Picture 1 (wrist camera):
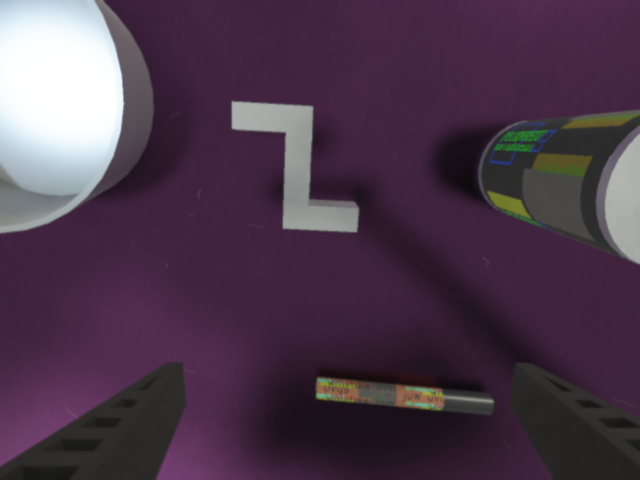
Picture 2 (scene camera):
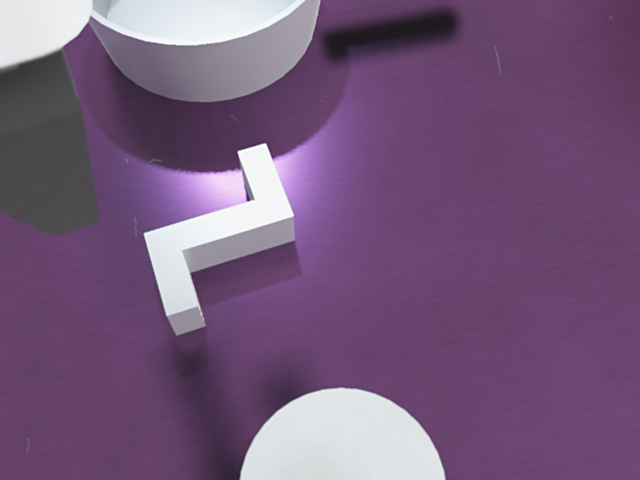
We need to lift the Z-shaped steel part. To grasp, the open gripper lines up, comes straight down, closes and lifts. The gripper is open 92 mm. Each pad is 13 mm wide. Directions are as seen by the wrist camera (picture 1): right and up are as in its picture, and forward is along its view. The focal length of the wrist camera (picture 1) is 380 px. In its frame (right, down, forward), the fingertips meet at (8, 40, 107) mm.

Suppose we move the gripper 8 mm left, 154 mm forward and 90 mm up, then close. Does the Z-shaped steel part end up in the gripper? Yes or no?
Yes

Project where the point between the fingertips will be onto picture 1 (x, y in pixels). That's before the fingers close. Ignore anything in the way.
(320, 167)
